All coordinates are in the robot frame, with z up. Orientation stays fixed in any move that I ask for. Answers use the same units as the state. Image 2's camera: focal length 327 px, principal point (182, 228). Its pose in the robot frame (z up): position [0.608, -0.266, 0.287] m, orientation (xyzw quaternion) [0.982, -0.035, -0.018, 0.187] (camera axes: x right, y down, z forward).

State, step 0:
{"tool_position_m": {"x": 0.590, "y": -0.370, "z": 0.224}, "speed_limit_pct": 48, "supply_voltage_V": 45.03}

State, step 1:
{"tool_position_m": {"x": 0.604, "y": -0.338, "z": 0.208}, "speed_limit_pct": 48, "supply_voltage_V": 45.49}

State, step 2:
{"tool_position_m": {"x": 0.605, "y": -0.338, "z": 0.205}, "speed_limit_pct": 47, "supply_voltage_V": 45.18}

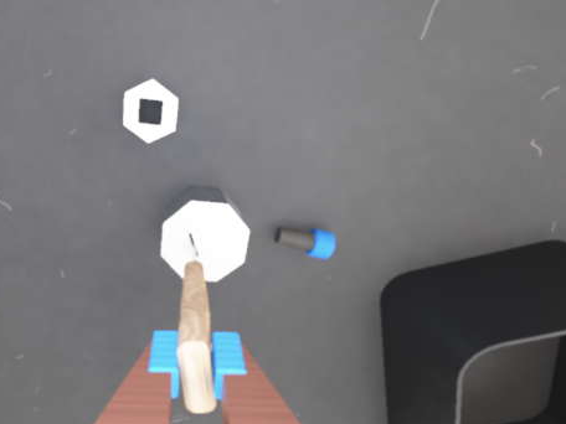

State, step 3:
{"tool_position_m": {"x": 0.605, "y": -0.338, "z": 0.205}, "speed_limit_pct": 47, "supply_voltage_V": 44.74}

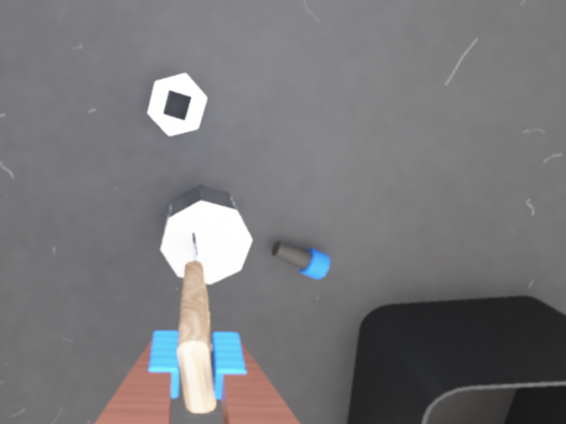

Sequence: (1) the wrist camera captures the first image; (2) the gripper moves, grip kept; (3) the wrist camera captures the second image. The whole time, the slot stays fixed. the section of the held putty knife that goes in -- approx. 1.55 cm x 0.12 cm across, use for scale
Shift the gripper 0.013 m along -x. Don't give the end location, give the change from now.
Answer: {"x": -0.013, "y": 0.000, "z": 0.000}
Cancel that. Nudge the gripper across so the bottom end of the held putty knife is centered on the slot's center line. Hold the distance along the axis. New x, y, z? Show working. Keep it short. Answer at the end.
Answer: Now at {"x": 0.605, "y": -0.338, "z": 0.205}
Move by {"x": 0.000, "y": 0.003, "z": 0.000}
x: 0.605 + 0.000 = 0.605
y: -0.338 + 0.003 = -0.335
z: 0.205 + 0.000 = 0.205
Answer: {"x": 0.605, "y": -0.335, "z": 0.205}
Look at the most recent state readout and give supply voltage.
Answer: 44.74 V
